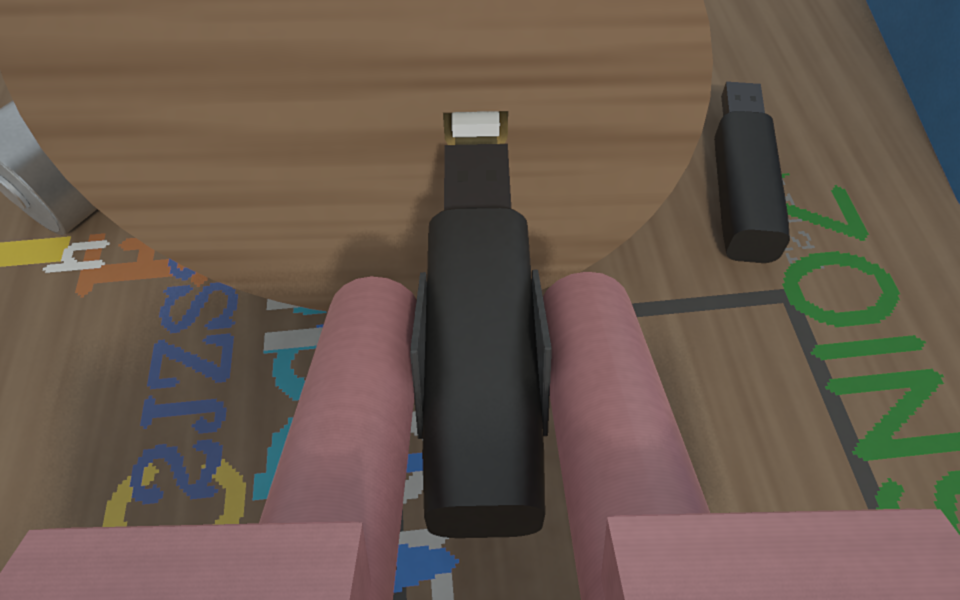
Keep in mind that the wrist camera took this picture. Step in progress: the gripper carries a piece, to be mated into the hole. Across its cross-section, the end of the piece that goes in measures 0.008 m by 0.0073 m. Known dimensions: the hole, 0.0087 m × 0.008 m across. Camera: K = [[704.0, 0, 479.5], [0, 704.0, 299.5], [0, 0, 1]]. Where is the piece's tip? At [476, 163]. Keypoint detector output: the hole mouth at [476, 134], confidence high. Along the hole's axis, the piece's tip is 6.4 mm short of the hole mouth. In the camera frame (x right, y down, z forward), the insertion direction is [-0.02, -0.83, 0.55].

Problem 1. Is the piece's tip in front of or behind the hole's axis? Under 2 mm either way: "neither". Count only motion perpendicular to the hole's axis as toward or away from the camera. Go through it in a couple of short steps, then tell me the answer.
Leading end at [476, 163], hole at [476, 134]
Gap along the axis ≈ 6.4 mm
Pushed straight in, it lands at [475, 129]
Its miss has a component of 5.1 px toward the viewer
Scale that way ≈ 5.5 px/mm
Offset = 5.1 / 5.5 = 0.9 mm
=> neither
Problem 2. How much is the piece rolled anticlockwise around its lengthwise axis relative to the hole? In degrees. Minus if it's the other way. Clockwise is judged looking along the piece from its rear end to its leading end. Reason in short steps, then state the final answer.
Across its leading end, its midline runs from [446, 164] to [507, 162]
Matched to the hole, that would run from [446, 164] to [507, 162]
So it's rolled about 0°
=> 0
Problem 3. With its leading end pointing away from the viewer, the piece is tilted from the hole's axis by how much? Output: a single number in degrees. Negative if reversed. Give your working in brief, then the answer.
If it were straight, the piece would be seen about 45° from end-on
It's seen about 45° from end-on
Its rear end leans 45 - 45 = 0°
=> 0
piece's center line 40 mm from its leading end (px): [483, 454]
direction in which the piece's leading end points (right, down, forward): [-0.02, -0.83, 0.55]
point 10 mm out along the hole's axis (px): [477, 188]
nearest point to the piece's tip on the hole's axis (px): [476, 168]
